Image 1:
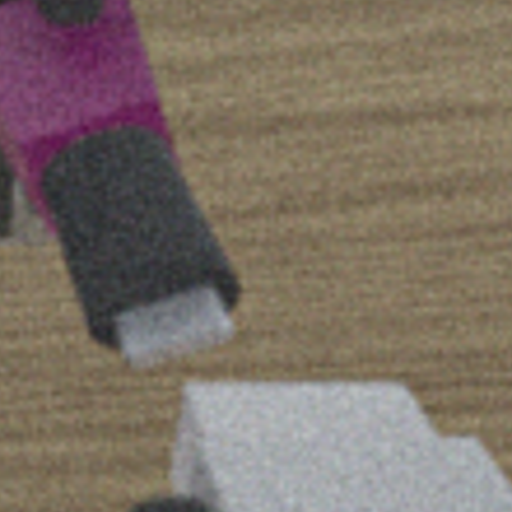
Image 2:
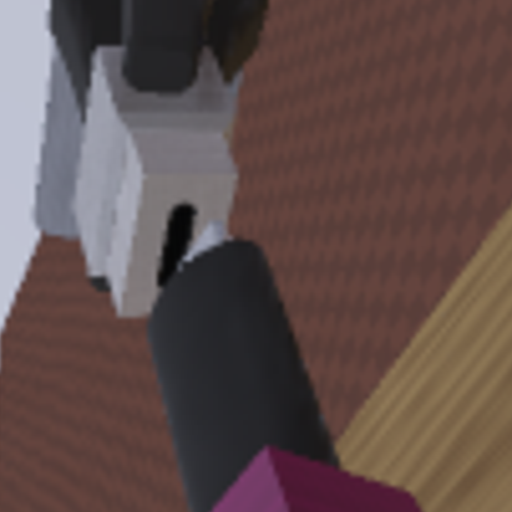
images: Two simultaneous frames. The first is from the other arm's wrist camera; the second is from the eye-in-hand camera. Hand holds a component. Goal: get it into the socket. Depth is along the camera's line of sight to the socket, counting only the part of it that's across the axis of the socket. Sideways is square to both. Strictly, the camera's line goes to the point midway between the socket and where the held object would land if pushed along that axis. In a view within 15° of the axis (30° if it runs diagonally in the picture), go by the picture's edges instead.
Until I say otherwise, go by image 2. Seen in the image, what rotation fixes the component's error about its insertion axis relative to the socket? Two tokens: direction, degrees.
anticlockwise 22
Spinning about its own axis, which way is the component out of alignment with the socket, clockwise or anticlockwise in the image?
It's out clockwise.
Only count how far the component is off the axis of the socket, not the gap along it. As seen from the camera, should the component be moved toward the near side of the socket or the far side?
far
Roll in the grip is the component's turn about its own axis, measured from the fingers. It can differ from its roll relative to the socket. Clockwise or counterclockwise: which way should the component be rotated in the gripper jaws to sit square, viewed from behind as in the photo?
Counterclockwise
